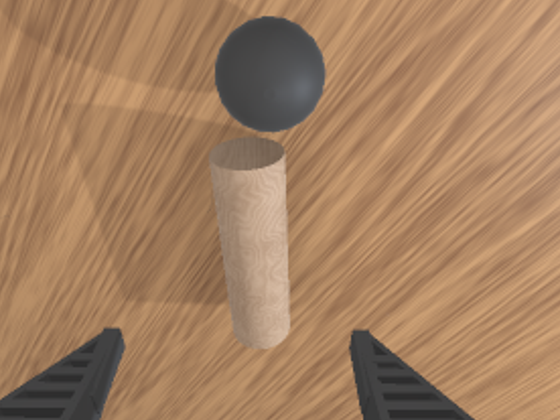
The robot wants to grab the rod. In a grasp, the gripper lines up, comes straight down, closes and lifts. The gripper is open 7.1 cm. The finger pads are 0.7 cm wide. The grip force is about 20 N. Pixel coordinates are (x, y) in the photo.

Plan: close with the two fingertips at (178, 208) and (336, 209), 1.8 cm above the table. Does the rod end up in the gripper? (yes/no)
yes
